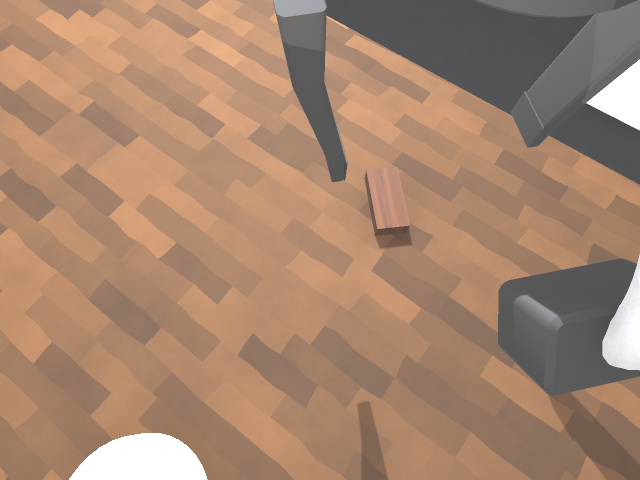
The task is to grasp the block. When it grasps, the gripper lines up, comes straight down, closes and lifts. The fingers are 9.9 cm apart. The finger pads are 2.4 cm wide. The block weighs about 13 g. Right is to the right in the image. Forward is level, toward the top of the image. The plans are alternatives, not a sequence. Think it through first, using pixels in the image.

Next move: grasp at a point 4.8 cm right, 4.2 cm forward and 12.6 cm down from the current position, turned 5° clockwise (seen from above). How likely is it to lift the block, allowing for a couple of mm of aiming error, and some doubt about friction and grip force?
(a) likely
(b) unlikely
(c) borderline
Open fingertips: (386, 197) and (499, 185)
Their height above the table: 0.2 cm
Way in: a finger hits the block at (390, 202).
Answer: b

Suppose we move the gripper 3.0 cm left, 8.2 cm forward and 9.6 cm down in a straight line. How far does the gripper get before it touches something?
Path of the gripper's tip: (431, 145) to (354, 130)
Height above the table: 12.8 cm to 3.2 cm
Nothing is in the way.
Answer: All the way
